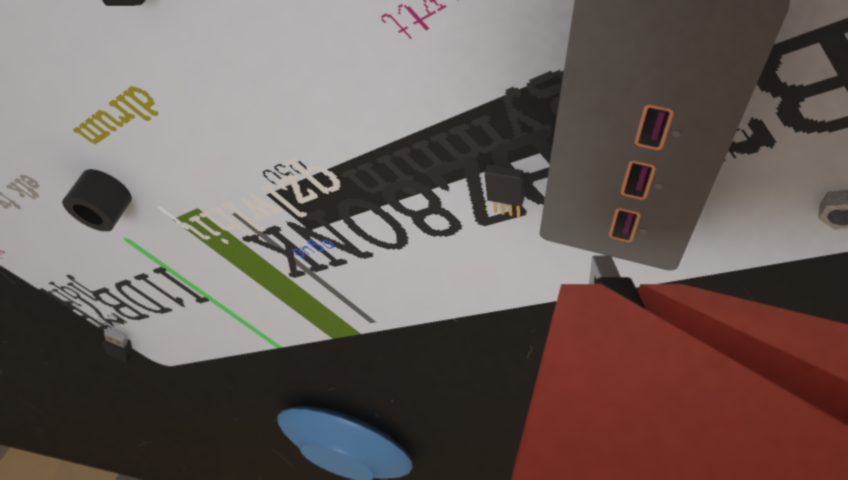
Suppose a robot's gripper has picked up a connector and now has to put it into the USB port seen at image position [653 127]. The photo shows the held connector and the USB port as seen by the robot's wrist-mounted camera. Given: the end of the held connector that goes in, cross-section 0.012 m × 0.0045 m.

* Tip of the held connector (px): (599, 278)
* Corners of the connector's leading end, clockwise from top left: (591, 255), (611, 255), (606, 300), (586, 300)
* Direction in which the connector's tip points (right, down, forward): [0.00, -0.45, 0.89]
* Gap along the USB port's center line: 35.4 mm
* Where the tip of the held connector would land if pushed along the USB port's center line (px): (626, 164)
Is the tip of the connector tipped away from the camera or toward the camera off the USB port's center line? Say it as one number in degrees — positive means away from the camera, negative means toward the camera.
29
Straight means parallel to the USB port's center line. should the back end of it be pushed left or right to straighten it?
left
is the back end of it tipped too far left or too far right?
right
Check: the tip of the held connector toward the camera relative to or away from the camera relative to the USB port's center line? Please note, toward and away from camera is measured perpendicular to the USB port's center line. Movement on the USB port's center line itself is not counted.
Away
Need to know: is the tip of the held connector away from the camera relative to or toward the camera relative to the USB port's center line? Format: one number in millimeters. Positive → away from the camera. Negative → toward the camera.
14.6
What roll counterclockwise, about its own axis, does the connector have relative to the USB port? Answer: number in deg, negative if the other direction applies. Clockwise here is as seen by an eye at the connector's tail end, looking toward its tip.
3
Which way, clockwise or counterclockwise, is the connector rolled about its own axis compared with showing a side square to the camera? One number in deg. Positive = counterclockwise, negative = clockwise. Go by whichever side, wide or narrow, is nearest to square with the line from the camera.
-24
